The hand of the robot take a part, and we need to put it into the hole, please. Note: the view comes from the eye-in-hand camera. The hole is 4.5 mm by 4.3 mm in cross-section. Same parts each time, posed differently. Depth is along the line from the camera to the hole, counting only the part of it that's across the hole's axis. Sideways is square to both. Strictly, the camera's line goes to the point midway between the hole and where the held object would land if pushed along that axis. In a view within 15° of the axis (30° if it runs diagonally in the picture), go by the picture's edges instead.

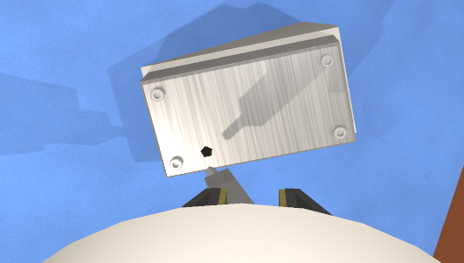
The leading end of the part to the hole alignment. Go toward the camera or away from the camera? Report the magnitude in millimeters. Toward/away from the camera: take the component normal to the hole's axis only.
Toward, 1 mm

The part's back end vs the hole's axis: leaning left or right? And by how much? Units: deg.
Right, 19 deg

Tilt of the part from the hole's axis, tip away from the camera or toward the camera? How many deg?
Away, 7 deg

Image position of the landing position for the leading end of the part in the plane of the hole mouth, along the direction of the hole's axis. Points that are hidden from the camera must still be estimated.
(213, 156)

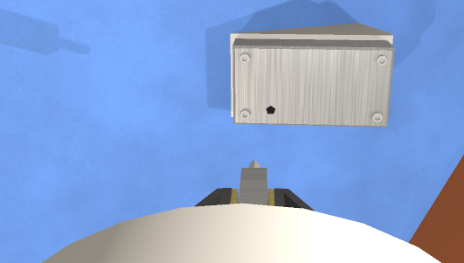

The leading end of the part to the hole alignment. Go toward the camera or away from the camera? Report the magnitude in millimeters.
Away, 2 mm

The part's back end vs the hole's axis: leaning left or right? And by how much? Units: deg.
Right, 2 deg

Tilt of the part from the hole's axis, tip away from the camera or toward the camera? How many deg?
Away, 3 deg

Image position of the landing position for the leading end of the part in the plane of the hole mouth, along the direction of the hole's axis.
(260, 105)

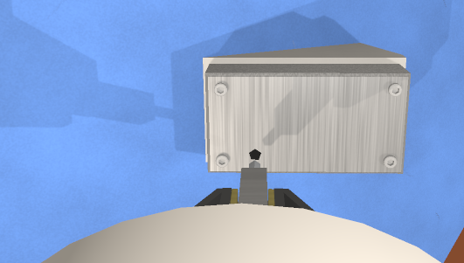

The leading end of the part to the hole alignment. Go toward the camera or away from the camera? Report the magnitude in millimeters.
0 mm

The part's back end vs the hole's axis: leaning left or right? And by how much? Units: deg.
0 deg

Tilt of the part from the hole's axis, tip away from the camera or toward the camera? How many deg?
0 deg

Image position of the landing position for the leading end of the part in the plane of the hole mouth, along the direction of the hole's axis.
(255, 154)

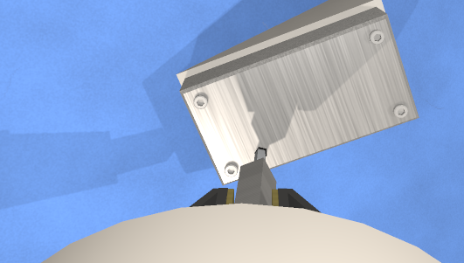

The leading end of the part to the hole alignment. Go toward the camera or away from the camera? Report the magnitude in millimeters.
0 mm

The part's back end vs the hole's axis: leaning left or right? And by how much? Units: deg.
Left, 4 deg

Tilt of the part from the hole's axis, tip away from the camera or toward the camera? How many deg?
Toward, 5 deg

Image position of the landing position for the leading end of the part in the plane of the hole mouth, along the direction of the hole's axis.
(260, 152)

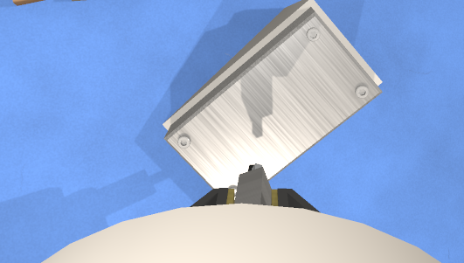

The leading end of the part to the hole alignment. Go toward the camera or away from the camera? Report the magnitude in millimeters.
Away, 6 mm

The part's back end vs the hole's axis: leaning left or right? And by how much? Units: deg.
Left, 2 deg

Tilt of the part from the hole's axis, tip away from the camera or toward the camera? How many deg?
Away, 2 deg

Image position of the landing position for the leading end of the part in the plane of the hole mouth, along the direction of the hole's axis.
(257, 155)

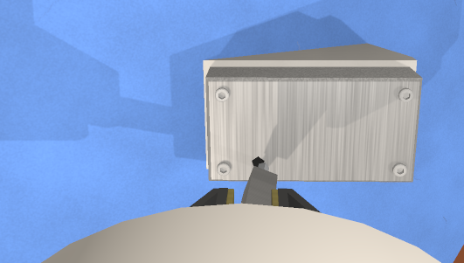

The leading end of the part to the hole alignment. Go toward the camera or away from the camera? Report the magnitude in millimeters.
Toward, 1 mm

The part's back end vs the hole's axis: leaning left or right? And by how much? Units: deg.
Left, 5 deg

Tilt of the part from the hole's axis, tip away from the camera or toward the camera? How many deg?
Away, 2 deg

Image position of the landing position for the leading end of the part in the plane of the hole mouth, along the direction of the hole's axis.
(263, 166)

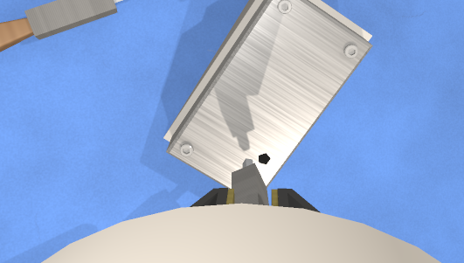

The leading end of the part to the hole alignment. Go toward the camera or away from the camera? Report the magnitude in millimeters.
Away, 1 mm

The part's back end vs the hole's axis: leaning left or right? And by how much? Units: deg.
Right, 2 deg

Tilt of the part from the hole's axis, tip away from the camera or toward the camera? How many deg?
0 deg

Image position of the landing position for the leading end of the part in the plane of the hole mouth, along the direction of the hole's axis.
(248, 156)

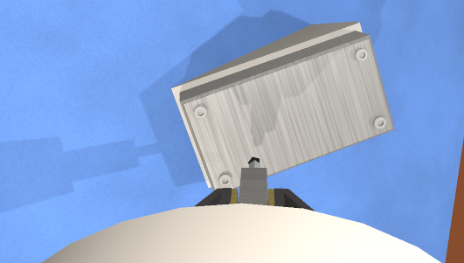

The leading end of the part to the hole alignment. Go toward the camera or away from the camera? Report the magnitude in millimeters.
Away, 2 mm

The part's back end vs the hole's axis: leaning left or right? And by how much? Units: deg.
Left, 10 deg

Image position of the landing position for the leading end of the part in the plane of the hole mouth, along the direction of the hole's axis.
(251, 157)
